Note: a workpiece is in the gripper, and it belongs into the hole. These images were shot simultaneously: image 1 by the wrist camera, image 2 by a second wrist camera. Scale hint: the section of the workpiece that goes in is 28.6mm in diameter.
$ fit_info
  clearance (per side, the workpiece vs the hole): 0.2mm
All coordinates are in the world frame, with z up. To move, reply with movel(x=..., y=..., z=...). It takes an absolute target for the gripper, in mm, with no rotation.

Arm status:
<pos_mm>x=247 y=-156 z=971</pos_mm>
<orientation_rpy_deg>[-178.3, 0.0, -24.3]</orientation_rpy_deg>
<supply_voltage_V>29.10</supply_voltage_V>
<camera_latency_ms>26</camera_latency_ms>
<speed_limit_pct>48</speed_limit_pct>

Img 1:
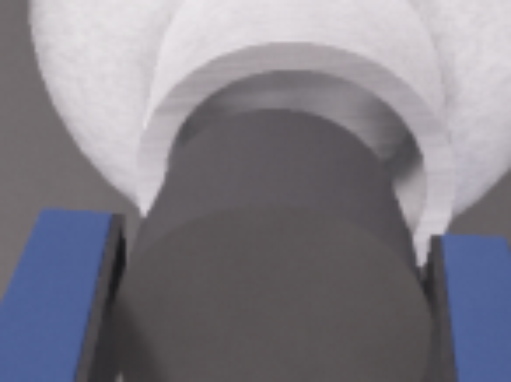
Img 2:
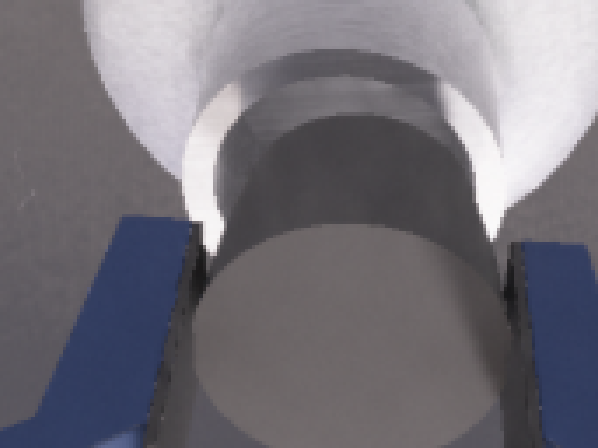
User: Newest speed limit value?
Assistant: 48%

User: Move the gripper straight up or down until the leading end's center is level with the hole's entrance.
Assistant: movel(x=247, y=-156, z=966)

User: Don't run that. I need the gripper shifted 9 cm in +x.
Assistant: movel(x=337, y=-156, z=971)
